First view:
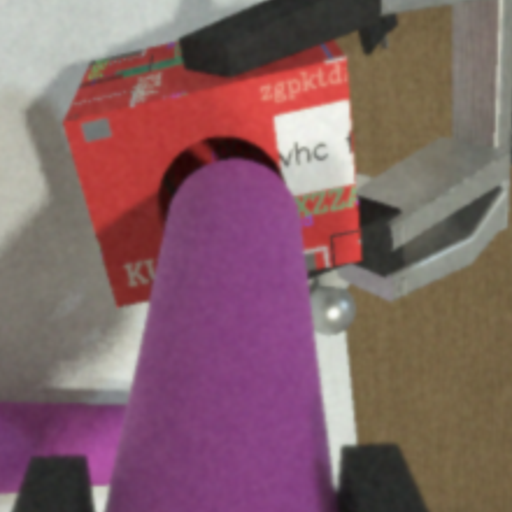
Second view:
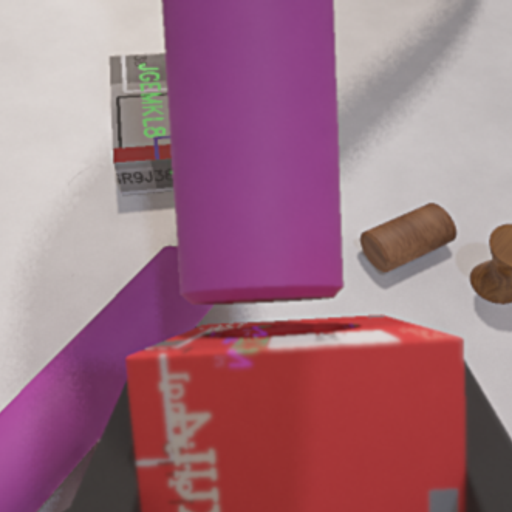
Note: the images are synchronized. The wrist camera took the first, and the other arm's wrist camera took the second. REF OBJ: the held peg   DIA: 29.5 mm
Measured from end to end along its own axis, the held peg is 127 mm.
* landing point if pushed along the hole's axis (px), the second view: [265, 331]
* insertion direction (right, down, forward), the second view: [0.06, 0.99, 0.16]
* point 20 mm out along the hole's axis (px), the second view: [274, 219]
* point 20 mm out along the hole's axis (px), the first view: [225, 239]
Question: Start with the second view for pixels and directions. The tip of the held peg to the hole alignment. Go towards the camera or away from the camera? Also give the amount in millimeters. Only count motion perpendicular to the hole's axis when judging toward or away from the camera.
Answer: 1.7 mm away
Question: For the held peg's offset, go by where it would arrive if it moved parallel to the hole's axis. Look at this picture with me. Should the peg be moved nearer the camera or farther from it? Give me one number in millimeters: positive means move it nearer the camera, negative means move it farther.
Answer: -1.7 mm
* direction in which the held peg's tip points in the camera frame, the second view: [0.04, 0.99, 0.10]
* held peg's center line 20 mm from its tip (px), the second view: [257, 188]
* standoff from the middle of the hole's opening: 5.6 mm
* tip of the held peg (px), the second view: [263, 301]
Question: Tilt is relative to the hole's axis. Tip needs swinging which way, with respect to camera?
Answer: Away from the camera.
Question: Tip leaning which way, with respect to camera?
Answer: Toward the camera.
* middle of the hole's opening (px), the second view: [281, 329]
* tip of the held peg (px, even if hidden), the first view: [233, 224]
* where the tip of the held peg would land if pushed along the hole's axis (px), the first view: [232, 215]
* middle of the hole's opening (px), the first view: [222, 204]
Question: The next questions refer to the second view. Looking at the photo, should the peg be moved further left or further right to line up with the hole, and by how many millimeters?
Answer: Further right, 3.0 mm
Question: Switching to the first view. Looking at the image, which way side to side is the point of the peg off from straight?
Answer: Right
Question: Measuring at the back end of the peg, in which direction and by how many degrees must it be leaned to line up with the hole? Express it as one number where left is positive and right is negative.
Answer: -3°
